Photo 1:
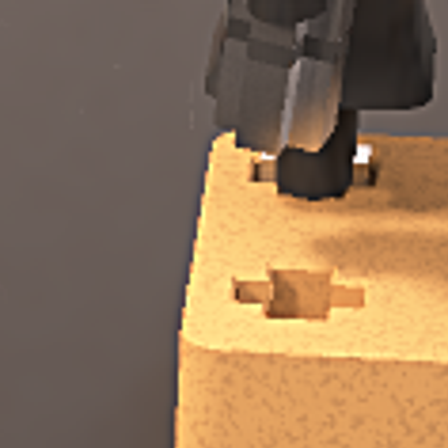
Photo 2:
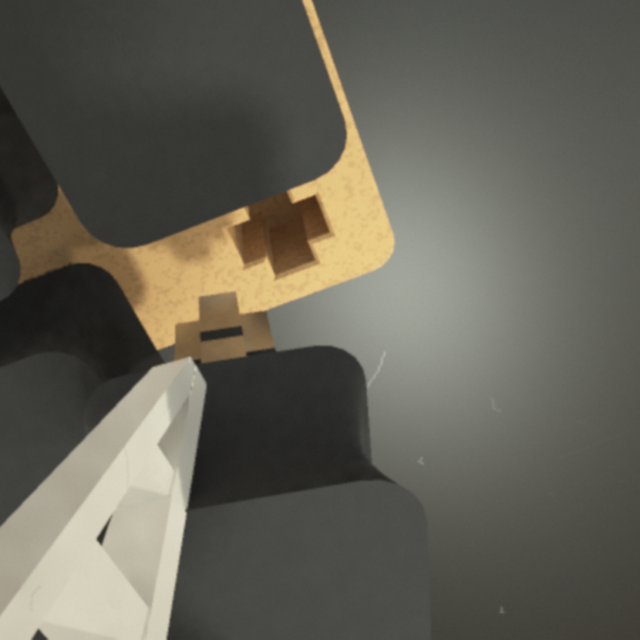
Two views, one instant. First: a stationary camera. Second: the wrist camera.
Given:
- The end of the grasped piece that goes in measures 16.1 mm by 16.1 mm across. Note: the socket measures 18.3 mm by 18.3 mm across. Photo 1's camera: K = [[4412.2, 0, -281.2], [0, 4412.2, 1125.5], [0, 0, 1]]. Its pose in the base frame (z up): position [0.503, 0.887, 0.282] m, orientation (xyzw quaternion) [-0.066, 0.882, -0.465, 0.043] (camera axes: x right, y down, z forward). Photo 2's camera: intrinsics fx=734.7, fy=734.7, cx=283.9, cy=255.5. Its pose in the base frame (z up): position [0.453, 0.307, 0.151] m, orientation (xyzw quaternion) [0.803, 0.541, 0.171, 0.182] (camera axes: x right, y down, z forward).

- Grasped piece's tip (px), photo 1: (273, 130)
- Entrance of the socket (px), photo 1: (300, 291)
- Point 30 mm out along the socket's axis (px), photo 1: (313, 90)
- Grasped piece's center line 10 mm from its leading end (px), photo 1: (282, 66)
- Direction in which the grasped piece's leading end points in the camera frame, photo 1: [-0.06, 0.76, 0.64]
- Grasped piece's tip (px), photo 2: (223, 332)
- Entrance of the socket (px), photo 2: (279, 231)
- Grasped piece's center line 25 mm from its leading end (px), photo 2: (231, 412)
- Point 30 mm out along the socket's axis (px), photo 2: (292, 317)
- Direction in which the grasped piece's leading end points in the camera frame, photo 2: [-0.13, -0.37, 0.92]
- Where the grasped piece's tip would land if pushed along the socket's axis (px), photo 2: (222, 280)
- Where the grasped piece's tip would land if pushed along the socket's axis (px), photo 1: (266, 249)
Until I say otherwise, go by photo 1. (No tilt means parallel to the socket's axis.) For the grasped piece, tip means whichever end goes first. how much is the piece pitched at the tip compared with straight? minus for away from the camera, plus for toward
-5°
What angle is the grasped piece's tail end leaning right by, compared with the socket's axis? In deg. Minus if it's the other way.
5
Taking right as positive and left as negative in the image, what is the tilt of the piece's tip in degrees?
-5°
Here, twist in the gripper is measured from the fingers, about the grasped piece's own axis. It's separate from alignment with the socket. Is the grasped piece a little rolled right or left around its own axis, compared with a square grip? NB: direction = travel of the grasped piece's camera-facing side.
Left
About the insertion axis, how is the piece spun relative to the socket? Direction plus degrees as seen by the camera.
CW 16°
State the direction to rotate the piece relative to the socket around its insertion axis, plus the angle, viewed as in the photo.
counterclockwise, 16°
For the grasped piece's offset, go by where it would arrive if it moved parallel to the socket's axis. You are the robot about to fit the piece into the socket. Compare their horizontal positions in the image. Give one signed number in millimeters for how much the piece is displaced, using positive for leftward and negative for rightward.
+5.3 mm
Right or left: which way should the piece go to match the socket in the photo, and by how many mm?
Right, 5.3 mm
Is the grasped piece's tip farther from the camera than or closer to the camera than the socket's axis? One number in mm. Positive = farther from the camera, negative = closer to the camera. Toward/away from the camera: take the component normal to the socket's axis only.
14.4
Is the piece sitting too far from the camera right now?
Yes
